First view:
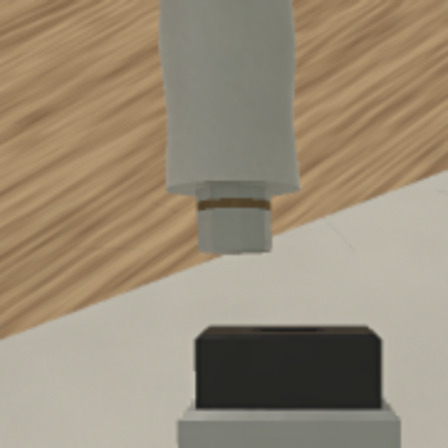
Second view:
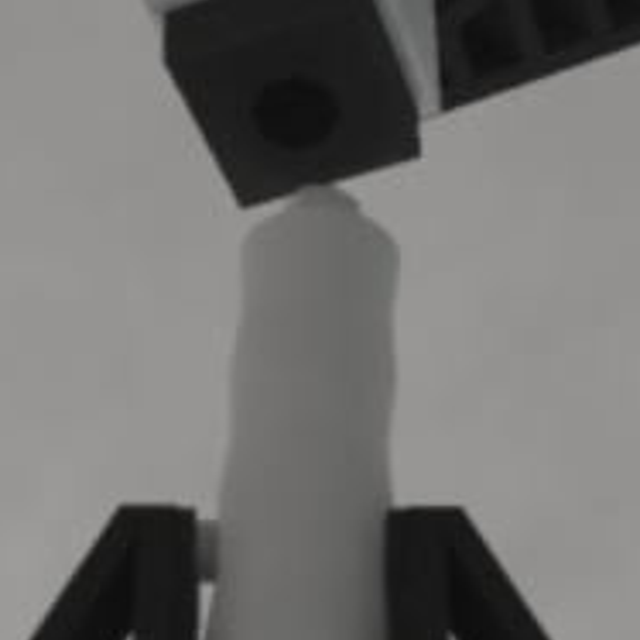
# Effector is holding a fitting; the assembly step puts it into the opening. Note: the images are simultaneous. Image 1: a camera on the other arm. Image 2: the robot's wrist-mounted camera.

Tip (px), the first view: (235, 252)
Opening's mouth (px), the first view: (288, 329)
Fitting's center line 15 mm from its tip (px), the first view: (228, 68)
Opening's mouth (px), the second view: (295, 113)
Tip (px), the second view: (323, 213)
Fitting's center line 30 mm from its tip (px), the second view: (303, 529)
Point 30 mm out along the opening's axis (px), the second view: (296, 404)
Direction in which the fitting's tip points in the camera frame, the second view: [0.03, -0.86, 0.51]
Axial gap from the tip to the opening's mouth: 6.6 mm
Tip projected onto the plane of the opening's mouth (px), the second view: (322, 155)
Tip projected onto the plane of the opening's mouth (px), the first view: (237, 329)
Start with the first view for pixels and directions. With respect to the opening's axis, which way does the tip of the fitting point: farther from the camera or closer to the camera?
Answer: Closer
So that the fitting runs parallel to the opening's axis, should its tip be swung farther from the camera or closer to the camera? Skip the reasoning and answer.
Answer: Farther
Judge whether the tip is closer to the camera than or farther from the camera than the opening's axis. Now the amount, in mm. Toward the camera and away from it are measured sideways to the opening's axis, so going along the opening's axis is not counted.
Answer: Closer, 0.5 mm
